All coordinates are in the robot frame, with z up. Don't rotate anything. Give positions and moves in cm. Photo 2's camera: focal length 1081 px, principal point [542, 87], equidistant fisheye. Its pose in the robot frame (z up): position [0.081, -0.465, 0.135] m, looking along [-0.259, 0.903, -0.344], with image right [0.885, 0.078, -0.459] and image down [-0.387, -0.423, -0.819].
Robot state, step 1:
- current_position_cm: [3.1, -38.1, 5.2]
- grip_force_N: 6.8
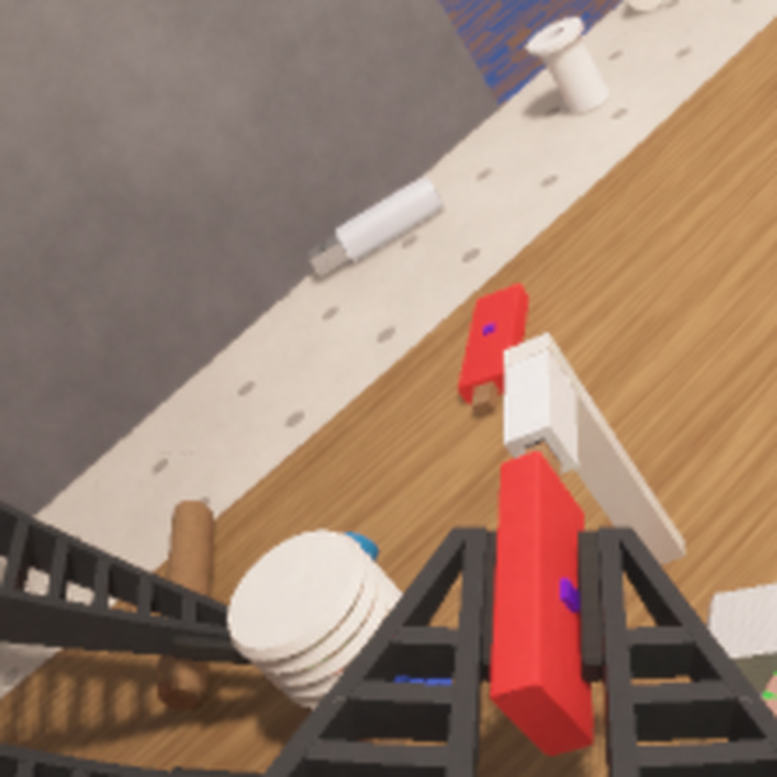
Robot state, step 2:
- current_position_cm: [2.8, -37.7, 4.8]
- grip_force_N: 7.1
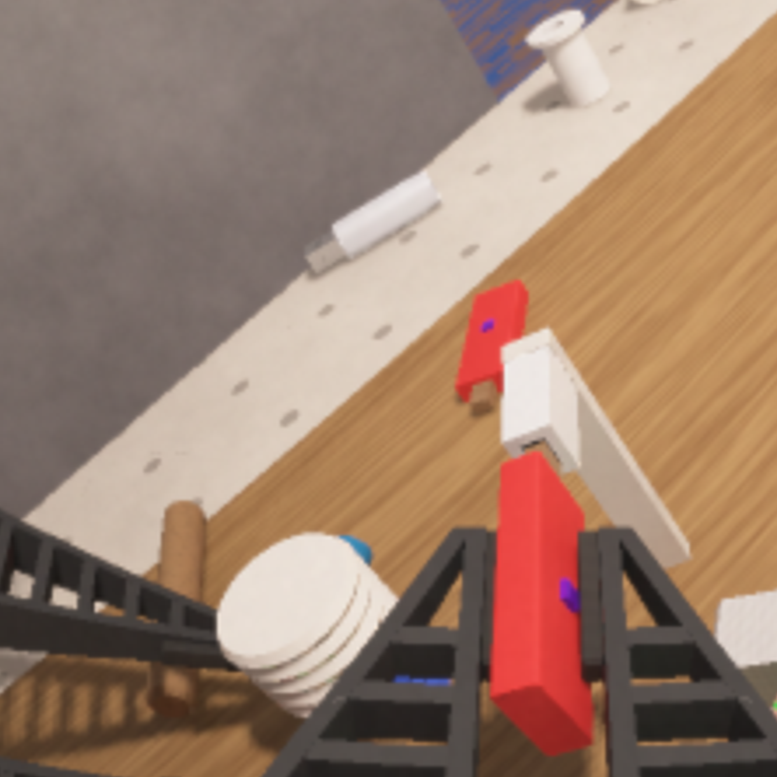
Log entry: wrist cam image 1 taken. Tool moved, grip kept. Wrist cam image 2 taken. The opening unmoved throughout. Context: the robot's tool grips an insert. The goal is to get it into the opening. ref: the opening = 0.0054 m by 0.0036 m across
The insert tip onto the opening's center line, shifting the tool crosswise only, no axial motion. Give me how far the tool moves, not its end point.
[0.0, 0.0, 0.0]
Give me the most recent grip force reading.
7.1 N
